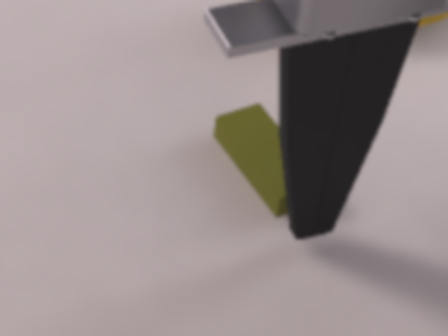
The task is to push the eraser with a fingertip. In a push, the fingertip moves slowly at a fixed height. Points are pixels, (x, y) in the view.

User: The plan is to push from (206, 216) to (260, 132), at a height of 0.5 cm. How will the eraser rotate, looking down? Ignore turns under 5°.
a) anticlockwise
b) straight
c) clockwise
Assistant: c

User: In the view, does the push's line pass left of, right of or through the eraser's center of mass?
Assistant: Left of it

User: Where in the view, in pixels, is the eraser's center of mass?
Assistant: (267, 159)

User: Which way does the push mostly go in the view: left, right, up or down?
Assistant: up
